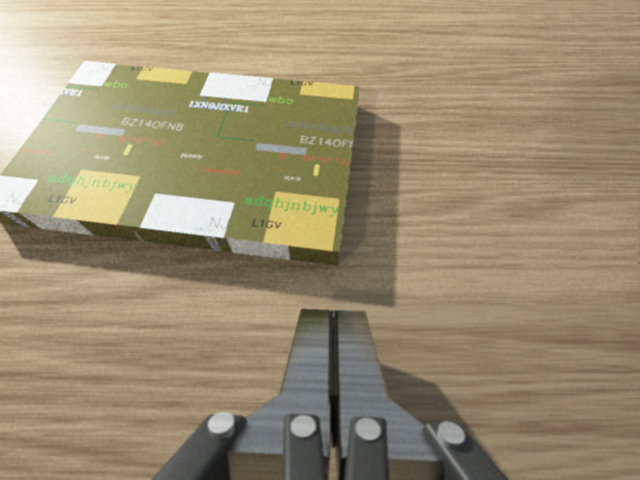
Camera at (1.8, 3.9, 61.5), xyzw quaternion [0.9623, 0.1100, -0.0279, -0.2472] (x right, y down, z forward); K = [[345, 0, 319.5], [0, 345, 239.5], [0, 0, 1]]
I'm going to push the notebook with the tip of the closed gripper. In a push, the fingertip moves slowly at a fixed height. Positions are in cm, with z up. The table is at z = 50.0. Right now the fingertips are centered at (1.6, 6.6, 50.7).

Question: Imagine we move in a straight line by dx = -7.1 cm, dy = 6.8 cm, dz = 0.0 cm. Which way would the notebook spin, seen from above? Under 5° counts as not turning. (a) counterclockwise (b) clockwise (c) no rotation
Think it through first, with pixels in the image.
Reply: The push goes from (332, 331) to (203, 139).
In the image, it goes mostly up.
The center of mass is at (194, 149).
The push's line passes right of the center of mass.
Pushing up, right of the center of mass, turns it counterclockwise.
Answer: a

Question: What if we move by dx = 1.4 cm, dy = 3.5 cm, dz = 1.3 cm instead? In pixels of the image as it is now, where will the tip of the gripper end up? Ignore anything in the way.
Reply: (397, 225)

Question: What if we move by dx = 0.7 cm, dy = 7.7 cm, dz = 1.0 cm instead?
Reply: (391, 135)
